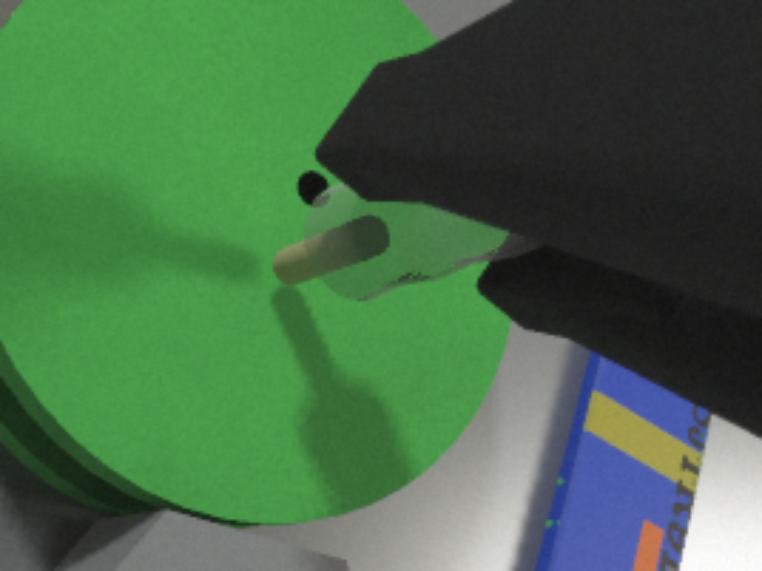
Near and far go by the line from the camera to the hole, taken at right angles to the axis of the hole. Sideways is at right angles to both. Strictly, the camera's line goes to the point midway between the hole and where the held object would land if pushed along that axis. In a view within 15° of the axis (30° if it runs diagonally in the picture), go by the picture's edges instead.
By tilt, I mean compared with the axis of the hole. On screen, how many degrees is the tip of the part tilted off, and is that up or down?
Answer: 2°, up
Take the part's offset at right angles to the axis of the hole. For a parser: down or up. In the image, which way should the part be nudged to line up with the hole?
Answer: up
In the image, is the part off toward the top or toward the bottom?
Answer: Bottom
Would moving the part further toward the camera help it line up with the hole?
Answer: No
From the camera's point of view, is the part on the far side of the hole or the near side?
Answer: The near side
